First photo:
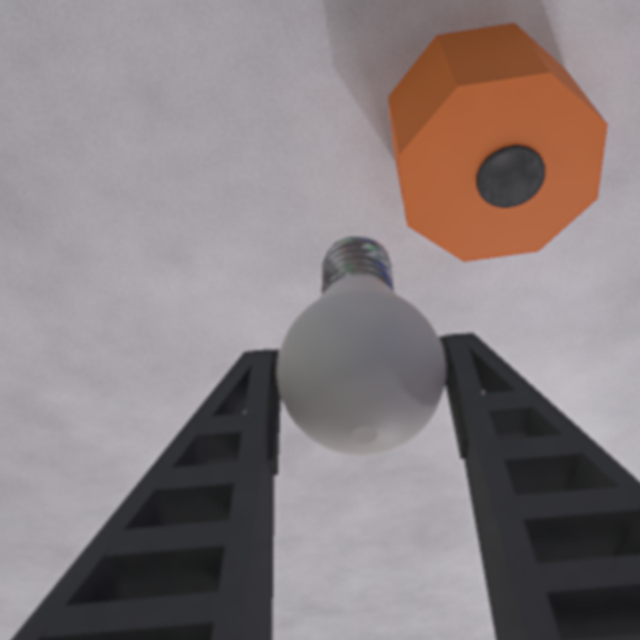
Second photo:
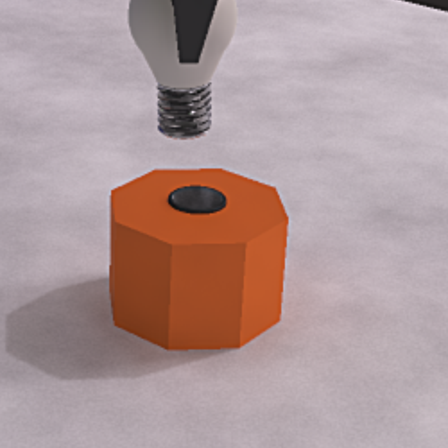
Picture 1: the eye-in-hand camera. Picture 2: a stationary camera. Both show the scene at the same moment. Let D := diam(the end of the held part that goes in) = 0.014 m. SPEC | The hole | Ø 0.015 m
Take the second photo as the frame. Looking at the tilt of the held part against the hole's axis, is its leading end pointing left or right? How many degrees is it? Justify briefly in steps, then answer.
Leading end at (184, 129)
10 mm back along its center line: (184, 92)
If it were straight, that would be at (186, 92)
The difference has a component of 2.1 px left
At about 3.96 px/mm, that's 2.1 / 3.96 = 0.5 mm
Its back end leans asin(0.5 / 10) = 3° that way, so its leading end points right
Answer: Right, 3°

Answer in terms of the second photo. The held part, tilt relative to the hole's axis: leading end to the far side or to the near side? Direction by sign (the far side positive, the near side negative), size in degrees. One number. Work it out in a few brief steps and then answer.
Leading end at (184, 129)
10 mm back along its center line: (184, 92)
If it were straight, that would be at (186, 92)
The difference has a component of 0.3 px to the near side
At about 1.42 px/mm, that's 0.3 / 1.42 = 0.2 mm
Its back end leans asin(0.2 / 10) = 1° that way, so its leading end points to the far side
Answer: 1

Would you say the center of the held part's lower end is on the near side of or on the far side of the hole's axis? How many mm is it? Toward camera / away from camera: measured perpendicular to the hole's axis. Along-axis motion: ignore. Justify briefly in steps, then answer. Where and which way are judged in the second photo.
The second photo: leading end at (184, 129), hole at (197, 197)
The first photo: leading end at (356, 263), hole at (511, 179)
Let g be the gap along the axis, d the offset away from the second photo's camera, and s the offset to the right in the second photo
s ≈ -4.3 mm
In the second photo it looks 17.3 mm out along the axis: 0.9 g + 0.43 d = 17.3
In the first photo it looks -33.3 mm across the axis (right is positive): 0.87 d - 0.49 s = -33.3
Solving: g = 38.7 mm, d = -40.7 mm
Answer: Near side, 40.7 mm

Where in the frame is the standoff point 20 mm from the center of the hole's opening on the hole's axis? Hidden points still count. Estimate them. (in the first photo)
(531, 224)

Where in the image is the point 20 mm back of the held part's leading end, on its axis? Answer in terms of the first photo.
(359, 329)

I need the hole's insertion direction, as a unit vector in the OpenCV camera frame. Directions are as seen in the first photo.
[-0.06, -0.67, 0.74]

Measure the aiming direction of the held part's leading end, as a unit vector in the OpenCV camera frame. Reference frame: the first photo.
[-0.04, -0.63, 0.77]

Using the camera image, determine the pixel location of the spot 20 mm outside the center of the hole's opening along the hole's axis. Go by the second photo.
(200, 135)

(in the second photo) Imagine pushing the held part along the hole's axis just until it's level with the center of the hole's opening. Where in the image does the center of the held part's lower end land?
(179, 261)

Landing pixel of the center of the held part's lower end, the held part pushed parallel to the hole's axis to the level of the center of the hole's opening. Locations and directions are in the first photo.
(349, 167)

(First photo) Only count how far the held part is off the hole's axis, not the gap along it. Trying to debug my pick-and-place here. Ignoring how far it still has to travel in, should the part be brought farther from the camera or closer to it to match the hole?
Farther

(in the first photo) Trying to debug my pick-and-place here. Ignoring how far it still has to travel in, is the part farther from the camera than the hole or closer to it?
Closer
